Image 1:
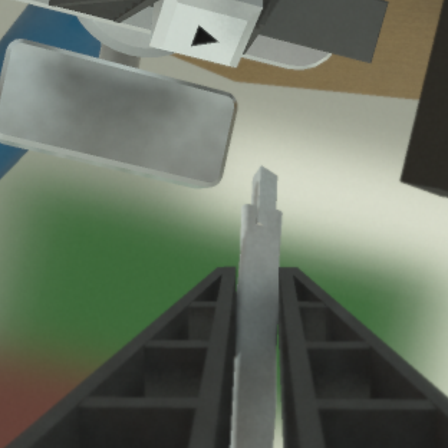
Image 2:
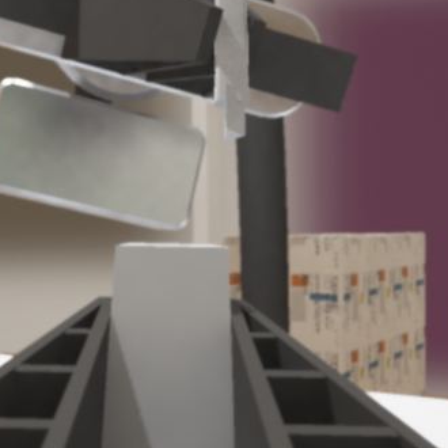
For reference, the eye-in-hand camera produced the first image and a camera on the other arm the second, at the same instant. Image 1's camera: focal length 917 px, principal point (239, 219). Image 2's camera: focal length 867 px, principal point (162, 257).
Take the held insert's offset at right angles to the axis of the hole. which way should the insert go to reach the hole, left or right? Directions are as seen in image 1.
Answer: left
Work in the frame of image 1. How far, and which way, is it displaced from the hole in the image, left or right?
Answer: 10 mm right
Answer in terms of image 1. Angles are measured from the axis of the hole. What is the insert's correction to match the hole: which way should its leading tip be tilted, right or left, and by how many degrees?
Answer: Left, 2 degrees
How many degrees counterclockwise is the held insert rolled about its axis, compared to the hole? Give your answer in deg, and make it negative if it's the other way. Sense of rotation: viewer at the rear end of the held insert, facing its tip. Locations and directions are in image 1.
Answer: -1
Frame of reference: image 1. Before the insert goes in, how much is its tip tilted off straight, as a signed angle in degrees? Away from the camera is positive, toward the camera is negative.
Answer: -8°
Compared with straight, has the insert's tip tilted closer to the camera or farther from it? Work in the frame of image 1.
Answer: Closer to the camera.
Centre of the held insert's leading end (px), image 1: (263, 172)
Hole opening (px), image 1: (202, 37)
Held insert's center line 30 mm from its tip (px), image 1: (254, 372)
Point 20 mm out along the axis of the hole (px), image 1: (197, 129)
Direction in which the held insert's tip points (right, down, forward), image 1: [0.05, -0.87, 0.48]
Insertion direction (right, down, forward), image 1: [0.02, -0.80, 0.60]
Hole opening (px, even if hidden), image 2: (171, 262)
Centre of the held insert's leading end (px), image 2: (232, 135)
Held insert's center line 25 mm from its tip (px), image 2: (231, 19)
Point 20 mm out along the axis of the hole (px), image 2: (173, 158)
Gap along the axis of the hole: 0.028 m
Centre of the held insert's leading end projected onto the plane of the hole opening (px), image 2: (237, 274)
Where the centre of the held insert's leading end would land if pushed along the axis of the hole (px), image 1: (263, 40)
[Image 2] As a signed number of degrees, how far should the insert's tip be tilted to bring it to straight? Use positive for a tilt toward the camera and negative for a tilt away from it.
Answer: +8°
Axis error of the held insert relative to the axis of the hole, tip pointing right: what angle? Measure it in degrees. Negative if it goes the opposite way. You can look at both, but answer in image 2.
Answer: -1
